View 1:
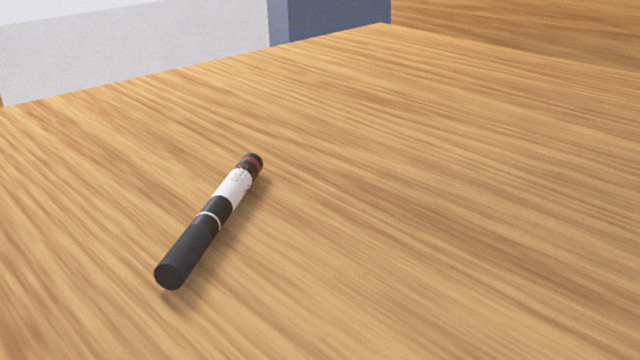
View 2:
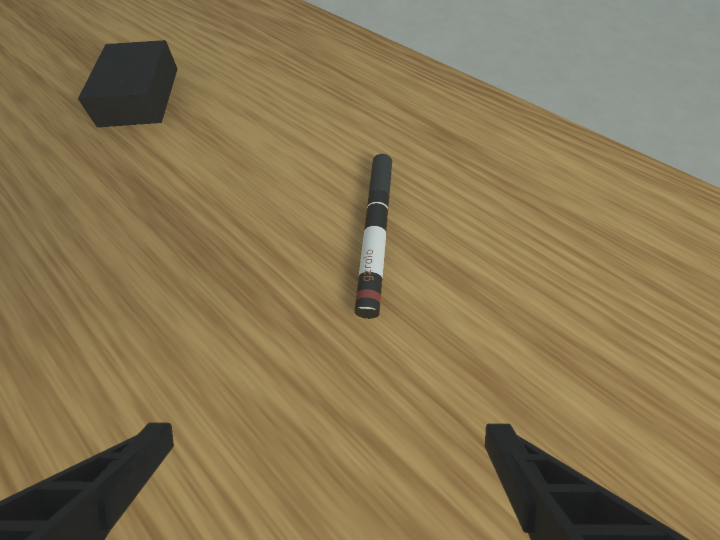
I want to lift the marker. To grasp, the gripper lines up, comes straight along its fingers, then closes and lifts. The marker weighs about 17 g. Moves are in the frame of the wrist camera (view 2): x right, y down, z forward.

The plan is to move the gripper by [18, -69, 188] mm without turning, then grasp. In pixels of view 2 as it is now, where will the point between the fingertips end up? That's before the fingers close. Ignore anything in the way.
[374, 230]

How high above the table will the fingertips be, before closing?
9 mm

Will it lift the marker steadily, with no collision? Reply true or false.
true
